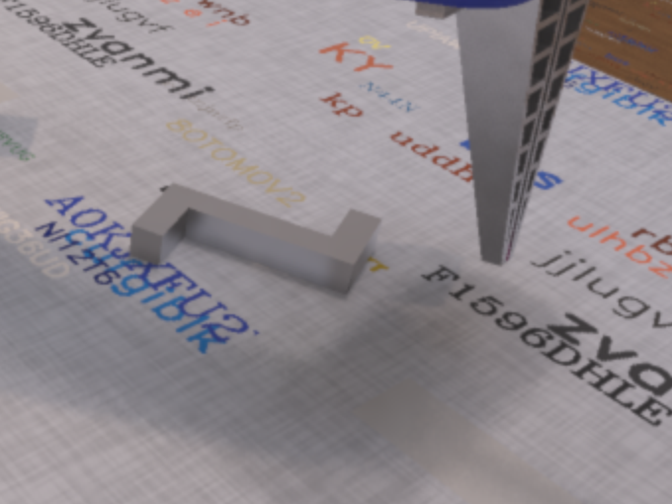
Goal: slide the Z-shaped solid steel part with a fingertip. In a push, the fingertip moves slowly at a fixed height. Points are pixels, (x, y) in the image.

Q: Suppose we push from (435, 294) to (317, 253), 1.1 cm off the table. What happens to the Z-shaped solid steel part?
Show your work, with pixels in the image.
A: In the image, it goes mostly left.
The center of mass is at (256, 236). Projected to the push's height, it's at (257, 229).
The push's line passes through the center of mass.
Pushing left, through the center of mass, slides it with almost no turn.
Answer: It slides along with almost no turn.
